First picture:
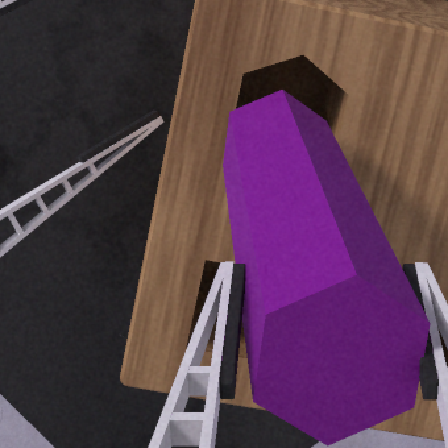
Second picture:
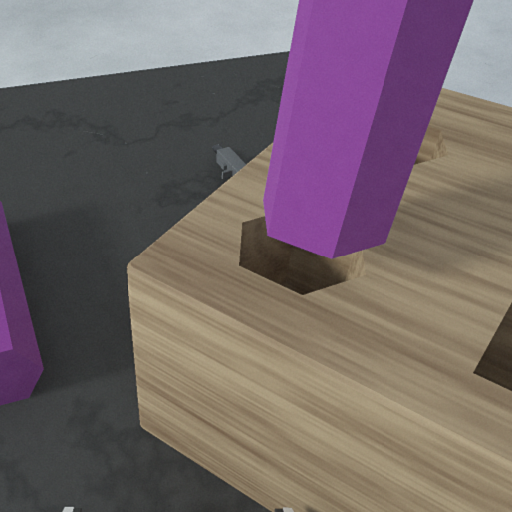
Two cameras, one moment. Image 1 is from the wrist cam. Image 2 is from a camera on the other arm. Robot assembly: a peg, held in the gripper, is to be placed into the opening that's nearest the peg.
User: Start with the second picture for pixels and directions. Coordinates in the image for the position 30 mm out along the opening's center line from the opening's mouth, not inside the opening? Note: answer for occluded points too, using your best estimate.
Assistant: (322, 143)
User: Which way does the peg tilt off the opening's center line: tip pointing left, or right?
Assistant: left
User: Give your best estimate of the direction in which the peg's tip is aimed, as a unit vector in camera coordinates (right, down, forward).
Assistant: [-0.04, 0.70, 0.71]
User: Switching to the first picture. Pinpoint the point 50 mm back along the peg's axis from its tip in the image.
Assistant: (298, 218)
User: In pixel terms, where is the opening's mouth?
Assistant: (289, 114)
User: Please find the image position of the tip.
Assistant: (274, 143)
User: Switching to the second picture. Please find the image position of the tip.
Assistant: (321, 220)
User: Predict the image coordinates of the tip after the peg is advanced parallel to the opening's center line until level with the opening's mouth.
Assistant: (312, 262)
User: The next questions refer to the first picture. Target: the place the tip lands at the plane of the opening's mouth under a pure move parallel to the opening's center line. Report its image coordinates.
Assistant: (274, 128)
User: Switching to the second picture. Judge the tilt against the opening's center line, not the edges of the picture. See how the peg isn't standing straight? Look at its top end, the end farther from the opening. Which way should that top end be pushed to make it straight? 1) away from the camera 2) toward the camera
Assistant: 2
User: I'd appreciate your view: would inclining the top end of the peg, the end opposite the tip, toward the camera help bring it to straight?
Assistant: Yes
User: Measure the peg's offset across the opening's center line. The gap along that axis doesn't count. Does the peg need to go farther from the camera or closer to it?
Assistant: Farther from the camera, by 5.2 mm.
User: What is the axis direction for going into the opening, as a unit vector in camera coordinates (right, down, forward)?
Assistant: [0.02, 0.64, 0.77]
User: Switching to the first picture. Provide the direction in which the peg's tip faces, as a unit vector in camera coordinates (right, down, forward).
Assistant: [-0.14, -0.24, 0.96]
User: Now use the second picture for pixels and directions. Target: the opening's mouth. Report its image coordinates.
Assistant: (301, 247)
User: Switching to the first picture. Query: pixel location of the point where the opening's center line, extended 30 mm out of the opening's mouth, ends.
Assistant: (292, 147)
